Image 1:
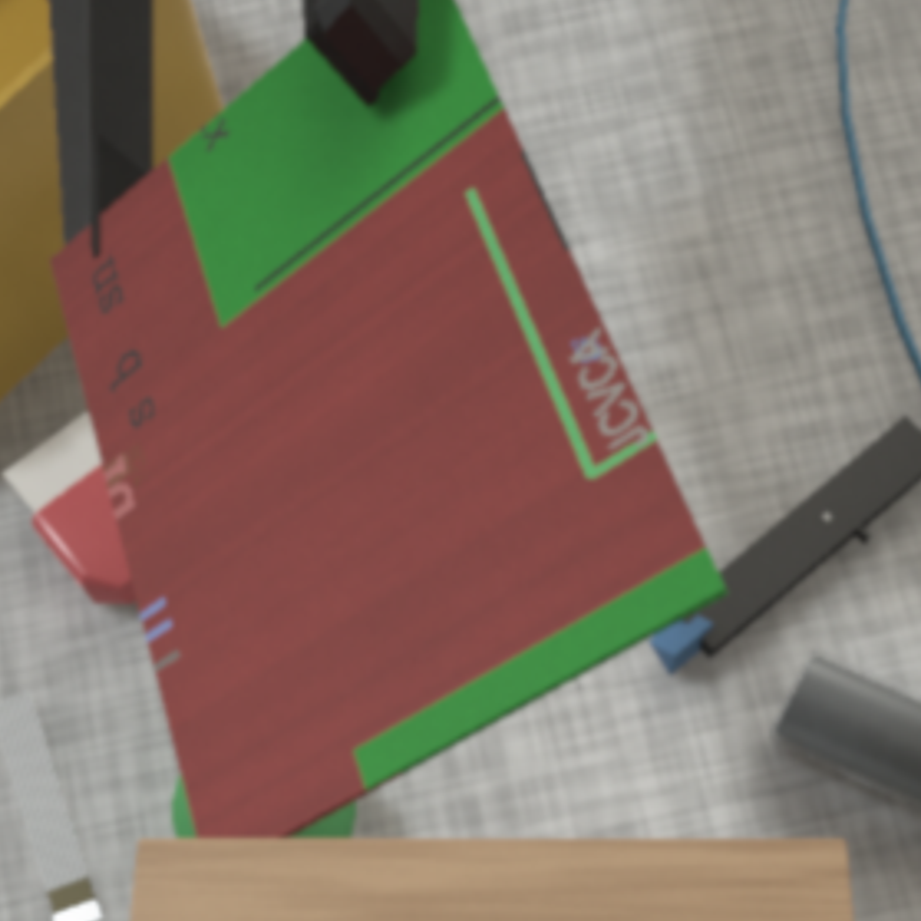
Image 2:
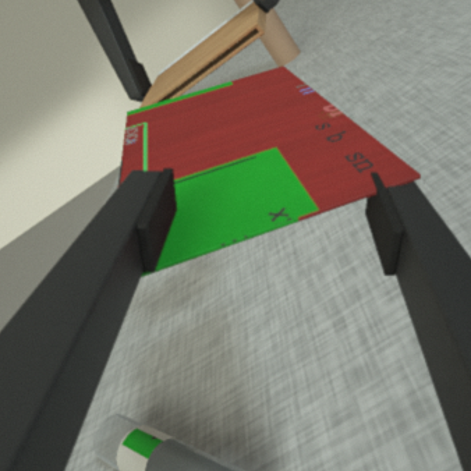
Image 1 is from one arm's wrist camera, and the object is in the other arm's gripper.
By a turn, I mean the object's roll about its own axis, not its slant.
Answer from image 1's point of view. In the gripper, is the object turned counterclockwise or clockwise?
clockwise

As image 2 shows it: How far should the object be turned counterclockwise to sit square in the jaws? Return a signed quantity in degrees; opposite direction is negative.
-14

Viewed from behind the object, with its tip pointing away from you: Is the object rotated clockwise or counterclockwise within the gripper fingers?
counterclockwise

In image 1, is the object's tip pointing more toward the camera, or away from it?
toward

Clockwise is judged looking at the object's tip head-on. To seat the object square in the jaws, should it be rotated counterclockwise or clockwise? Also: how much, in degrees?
14° counterclockwise
